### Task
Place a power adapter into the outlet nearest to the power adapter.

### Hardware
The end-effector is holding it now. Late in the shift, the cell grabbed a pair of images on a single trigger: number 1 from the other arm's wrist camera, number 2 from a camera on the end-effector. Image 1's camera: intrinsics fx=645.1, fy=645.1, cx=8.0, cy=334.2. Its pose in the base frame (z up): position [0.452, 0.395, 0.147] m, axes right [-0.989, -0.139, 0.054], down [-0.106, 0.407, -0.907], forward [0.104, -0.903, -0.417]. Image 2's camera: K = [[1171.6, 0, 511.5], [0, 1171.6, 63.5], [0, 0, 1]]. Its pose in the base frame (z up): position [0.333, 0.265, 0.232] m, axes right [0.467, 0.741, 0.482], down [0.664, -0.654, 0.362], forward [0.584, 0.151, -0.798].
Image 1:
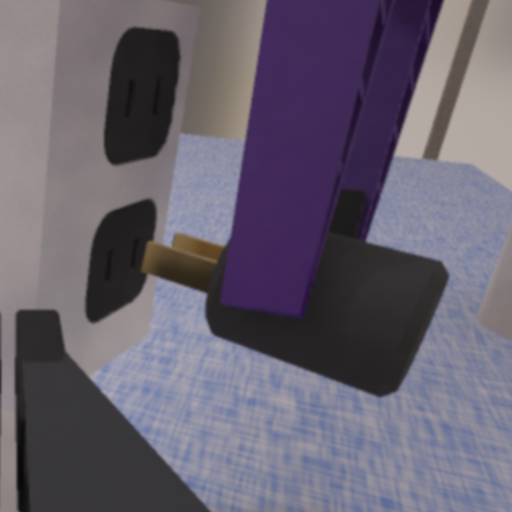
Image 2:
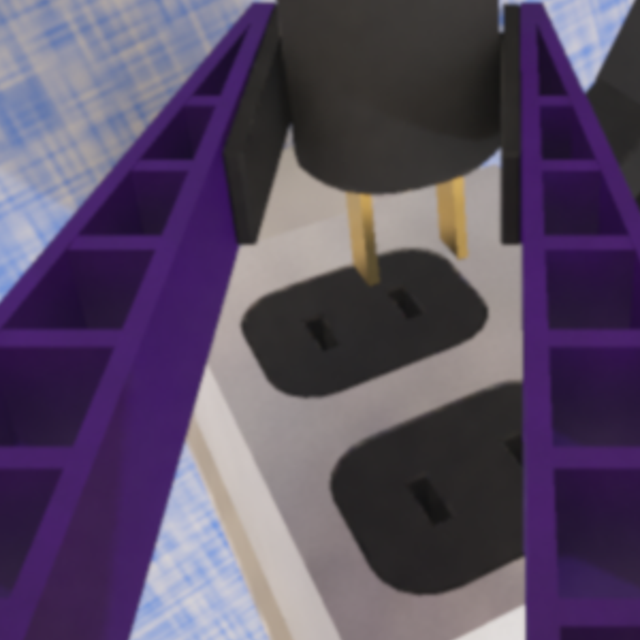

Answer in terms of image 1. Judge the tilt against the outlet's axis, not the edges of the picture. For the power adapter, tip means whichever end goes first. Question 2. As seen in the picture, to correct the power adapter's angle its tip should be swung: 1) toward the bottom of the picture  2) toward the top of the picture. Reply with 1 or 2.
1
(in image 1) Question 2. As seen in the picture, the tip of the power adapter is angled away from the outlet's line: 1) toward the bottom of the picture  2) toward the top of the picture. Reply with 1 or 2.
2
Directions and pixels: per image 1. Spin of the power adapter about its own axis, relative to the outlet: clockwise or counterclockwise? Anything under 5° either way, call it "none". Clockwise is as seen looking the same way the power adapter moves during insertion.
none
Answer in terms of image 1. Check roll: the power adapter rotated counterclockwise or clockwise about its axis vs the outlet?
Clockwise
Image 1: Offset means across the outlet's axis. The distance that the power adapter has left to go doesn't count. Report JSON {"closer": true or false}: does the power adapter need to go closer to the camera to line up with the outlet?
{"closer": false}
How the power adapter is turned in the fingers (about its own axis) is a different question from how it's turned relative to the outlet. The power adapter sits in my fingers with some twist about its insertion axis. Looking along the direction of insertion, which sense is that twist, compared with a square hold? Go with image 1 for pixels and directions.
Counterclockwise
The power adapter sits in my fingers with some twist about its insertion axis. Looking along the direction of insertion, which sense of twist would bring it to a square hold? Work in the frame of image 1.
Clockwise
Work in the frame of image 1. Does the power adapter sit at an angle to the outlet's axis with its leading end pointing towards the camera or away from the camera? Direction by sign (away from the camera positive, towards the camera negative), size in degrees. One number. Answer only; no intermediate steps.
2
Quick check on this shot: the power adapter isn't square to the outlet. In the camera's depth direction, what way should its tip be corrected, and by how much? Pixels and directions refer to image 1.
Toward the camera, 2°
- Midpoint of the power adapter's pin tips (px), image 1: (158, 250)
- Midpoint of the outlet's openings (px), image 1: (123, 259)
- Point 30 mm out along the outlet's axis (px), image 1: (254, 293)
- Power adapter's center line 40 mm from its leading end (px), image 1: (360, 314)
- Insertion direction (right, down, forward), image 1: [-0.80, -0.29, 0.52]
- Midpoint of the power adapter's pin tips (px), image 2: (410, 262)
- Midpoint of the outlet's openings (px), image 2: (364, 316)
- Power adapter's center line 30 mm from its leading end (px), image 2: (394, 56)
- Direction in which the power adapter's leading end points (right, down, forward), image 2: [0.04, 0.93, 0.38]
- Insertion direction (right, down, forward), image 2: [0.05, 0.90, 0.44]
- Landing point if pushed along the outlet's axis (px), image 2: (417, 324)
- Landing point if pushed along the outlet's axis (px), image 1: (114, 240)
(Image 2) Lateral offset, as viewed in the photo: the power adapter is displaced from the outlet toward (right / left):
Right
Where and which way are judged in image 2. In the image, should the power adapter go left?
Yes
